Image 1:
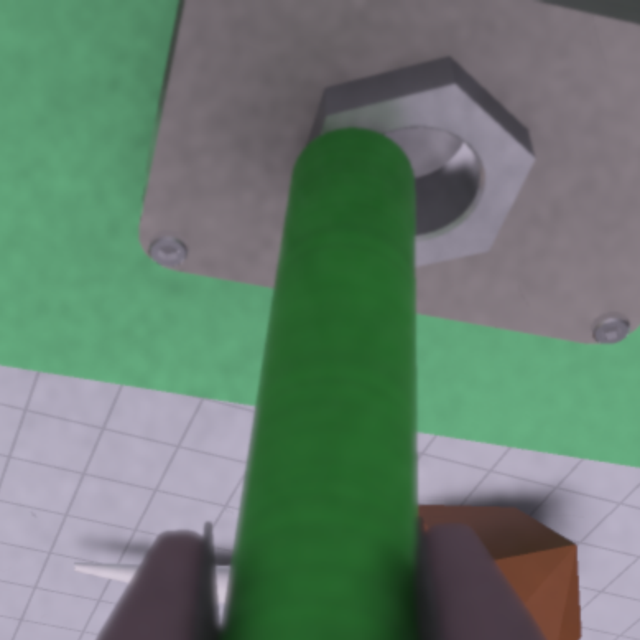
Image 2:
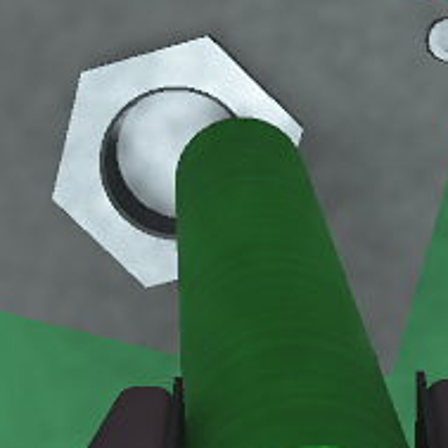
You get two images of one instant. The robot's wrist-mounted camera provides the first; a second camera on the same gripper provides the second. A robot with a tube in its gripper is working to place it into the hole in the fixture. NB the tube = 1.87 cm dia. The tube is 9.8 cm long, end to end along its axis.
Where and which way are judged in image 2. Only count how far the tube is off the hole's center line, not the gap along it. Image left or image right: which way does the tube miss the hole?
Image right
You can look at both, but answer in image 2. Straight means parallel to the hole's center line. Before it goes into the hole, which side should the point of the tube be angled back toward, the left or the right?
It should be angled back toward the right.
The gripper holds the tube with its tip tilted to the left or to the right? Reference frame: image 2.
The tip is tilted to the left.
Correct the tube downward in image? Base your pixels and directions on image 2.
No
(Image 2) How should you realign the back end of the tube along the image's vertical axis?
Tilt it up
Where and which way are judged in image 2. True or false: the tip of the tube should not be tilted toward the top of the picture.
True
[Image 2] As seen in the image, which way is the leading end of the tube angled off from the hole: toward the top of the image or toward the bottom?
top
